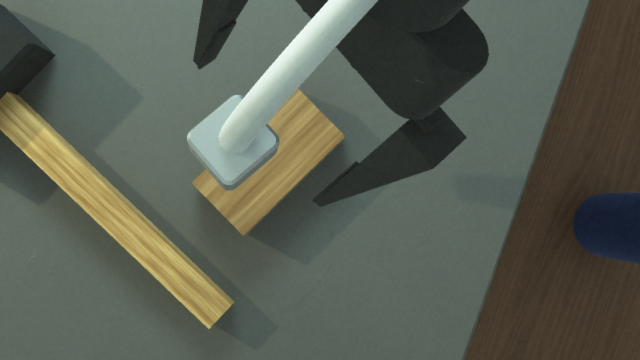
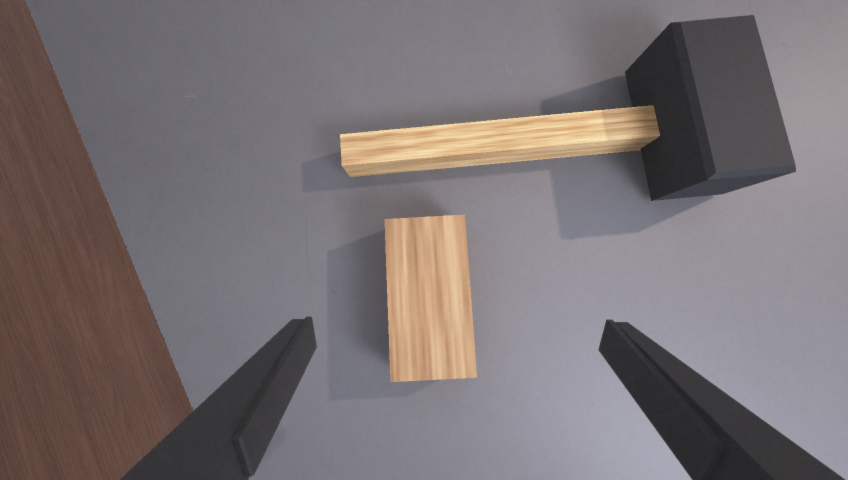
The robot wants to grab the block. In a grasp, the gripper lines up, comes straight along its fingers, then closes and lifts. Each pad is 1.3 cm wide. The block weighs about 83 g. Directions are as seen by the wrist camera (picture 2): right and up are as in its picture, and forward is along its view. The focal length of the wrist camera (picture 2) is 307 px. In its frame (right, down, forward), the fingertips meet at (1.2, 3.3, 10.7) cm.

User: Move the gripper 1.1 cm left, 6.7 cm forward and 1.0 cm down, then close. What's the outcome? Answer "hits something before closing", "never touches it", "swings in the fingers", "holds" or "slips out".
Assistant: never touches it
